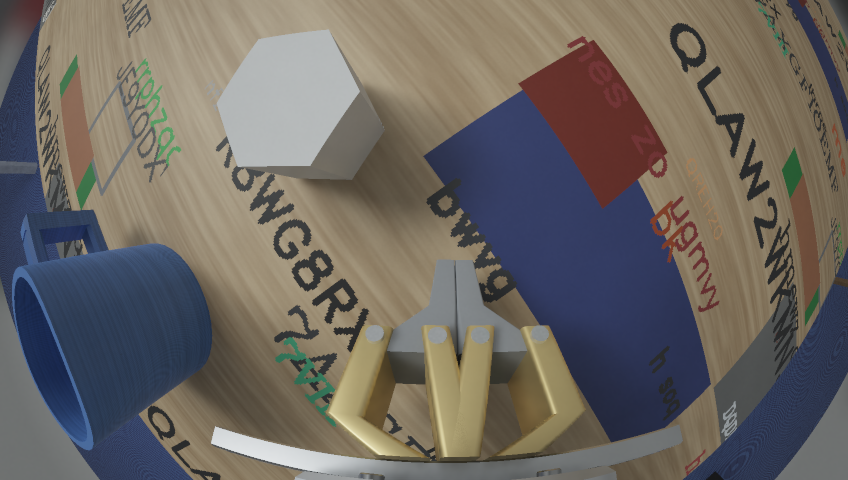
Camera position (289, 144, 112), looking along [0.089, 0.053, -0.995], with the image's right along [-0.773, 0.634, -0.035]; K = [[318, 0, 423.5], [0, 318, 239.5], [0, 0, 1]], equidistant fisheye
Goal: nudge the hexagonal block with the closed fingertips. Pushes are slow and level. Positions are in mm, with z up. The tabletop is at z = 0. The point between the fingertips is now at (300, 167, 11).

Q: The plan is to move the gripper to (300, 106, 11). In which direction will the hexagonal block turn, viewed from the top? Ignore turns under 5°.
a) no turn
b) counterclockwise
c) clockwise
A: a
